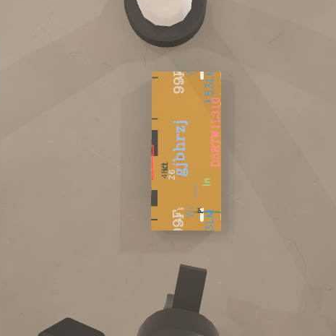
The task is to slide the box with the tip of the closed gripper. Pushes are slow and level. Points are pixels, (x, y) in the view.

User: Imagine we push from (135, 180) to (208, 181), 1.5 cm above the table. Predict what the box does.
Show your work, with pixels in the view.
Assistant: In the view, it goes mostly right.
The center of mass is at (186, 151).
The push's line passes below the center of mass.
Pushing right, below the center of mass, turns it counterclockwise.
Answer: It slides, and turns counterclockwise by about 40° (seen from above).
